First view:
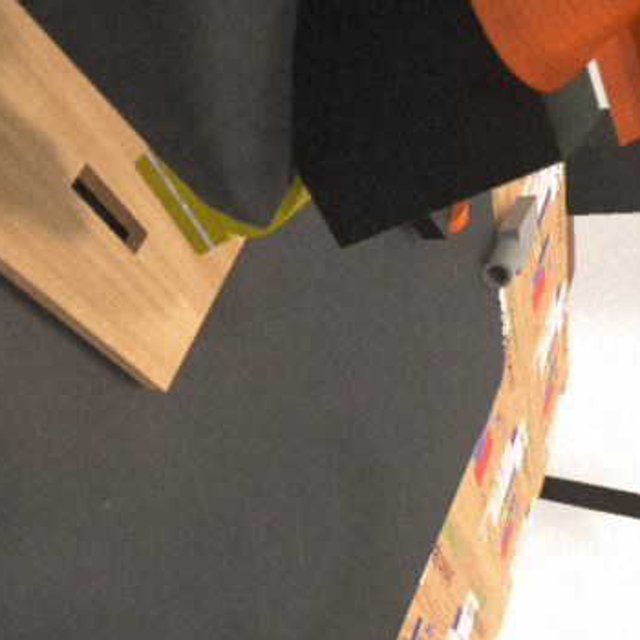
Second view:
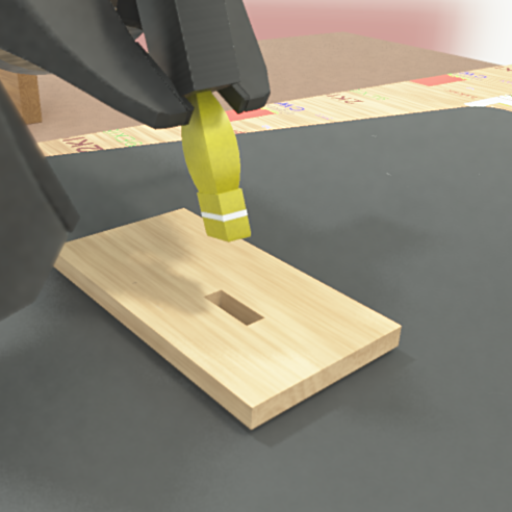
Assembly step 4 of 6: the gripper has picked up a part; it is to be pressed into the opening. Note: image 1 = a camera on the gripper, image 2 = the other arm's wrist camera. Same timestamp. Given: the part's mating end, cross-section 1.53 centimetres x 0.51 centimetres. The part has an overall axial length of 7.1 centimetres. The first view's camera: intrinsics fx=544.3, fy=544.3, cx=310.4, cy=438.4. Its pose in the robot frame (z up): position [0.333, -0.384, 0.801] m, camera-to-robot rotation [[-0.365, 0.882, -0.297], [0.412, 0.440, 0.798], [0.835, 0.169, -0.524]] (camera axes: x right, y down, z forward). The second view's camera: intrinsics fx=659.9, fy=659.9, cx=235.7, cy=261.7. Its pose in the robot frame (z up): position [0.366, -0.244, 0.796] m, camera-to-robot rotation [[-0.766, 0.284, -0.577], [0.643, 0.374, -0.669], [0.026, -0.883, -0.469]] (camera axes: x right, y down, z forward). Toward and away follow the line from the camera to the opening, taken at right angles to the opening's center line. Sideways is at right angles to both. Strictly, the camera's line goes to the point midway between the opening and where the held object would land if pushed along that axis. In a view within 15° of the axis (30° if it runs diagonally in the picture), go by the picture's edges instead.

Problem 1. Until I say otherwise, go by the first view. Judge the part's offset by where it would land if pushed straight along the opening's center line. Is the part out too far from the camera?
No

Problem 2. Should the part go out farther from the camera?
Yes

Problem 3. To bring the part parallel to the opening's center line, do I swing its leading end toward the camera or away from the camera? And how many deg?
Toward, 14°

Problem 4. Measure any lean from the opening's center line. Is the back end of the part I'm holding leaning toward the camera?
Yes.

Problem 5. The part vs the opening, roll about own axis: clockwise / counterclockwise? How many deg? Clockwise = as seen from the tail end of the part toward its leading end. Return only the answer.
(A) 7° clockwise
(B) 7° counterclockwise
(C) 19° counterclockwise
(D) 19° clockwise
D

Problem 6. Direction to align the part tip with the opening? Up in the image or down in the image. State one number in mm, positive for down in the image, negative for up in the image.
0.3

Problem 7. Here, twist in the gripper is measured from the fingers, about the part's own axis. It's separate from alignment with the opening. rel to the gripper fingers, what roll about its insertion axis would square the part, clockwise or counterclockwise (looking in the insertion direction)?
counterclockwise

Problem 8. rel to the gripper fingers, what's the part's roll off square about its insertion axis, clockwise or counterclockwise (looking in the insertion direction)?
clockwise

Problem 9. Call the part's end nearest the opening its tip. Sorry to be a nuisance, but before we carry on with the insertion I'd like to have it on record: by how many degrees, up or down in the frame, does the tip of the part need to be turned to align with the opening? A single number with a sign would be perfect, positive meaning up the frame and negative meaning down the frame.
+15°

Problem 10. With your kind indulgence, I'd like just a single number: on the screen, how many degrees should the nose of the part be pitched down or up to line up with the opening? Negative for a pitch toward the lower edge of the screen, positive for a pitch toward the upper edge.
+15°

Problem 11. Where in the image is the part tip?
(177, 204)

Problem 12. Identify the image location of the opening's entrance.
(112, 211)

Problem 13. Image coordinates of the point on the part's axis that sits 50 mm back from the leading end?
(447, 3)

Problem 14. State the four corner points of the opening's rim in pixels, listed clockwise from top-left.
(86, 162), (148, 233), (135, 255), (70, 186)

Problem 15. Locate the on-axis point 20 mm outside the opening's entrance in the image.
(196, 205)

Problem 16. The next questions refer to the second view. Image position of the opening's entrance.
(233, 307)

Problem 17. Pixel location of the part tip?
(228, 236)

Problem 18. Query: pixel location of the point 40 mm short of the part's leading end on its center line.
(186, 45)

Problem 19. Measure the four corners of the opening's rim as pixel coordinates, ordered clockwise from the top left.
(203, 296), (221, 289), (265, 317), (246, 326)

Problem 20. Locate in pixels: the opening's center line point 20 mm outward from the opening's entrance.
(235, 227)

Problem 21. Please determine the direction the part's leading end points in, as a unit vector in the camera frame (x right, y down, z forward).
[0.21, 0.96, 0.20]

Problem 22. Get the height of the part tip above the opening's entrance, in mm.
17.6 mm

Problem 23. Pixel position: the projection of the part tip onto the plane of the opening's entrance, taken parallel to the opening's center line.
(226, 306)

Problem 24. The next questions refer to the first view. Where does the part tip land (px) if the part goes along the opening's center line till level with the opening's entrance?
(104, 210)
